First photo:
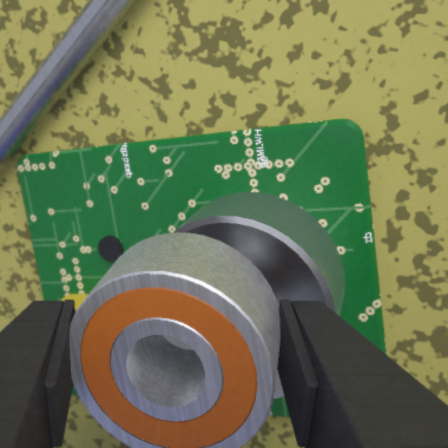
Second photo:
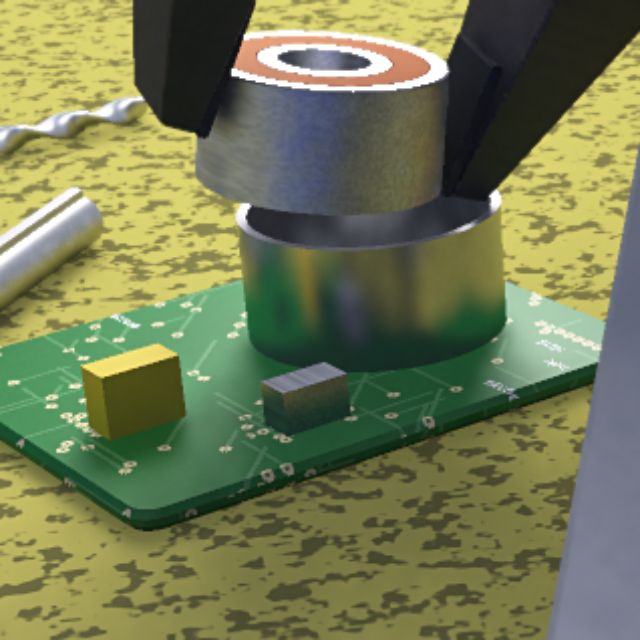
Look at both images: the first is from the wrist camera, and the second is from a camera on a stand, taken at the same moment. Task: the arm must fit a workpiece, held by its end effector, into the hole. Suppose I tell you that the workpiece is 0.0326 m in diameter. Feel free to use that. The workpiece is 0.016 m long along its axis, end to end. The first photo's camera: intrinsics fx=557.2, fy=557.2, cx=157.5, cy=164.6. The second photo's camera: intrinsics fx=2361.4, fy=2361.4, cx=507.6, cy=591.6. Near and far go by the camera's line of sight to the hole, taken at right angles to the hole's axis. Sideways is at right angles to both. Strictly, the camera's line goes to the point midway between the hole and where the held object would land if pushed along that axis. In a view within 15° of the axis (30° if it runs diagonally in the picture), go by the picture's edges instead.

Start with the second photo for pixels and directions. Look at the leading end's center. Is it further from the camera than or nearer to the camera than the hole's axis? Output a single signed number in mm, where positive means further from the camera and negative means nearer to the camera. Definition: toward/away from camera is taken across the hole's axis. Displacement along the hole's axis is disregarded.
-3.0
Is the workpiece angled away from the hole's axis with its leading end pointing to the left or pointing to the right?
left
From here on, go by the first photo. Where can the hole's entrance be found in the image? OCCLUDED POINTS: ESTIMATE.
[233, 310]
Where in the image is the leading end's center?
[187, 318]
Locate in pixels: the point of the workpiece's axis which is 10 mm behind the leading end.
[174, 350]
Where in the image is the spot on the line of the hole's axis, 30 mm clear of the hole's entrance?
[173, 410]
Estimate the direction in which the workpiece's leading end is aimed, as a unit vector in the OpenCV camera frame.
[0.27, -0.25, 0.93]
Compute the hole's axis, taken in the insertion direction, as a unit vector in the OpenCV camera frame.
[0.39, -0.21, 0.90]
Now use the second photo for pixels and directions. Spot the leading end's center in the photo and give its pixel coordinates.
[319, 178]
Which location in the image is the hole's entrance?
[368, 206]
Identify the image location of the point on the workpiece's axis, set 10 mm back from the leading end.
[322, 104]
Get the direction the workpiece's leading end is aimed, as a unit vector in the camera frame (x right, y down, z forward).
[-0.08, 0.90, 0.43]
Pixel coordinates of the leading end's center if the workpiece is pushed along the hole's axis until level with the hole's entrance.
[322, 217]
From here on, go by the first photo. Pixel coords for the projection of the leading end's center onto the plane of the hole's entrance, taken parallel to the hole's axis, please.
[197, 305]
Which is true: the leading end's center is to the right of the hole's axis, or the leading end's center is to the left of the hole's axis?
left
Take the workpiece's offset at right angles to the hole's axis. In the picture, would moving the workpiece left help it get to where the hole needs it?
No
